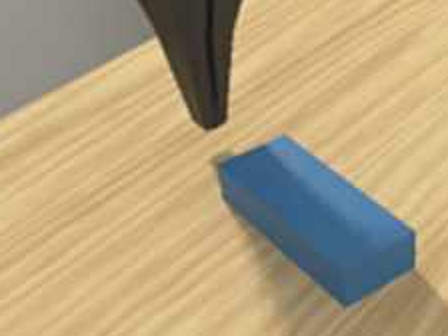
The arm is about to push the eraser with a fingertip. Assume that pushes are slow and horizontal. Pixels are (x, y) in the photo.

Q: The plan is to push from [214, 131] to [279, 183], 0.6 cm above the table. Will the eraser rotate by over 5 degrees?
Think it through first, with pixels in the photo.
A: In the photo, it goes mostly right.
The center of mass is at [313, 214].
The push's line passes through the center of mass.
Pushing right, through the center of mass, slides it with almost no turn.
Answer: No.
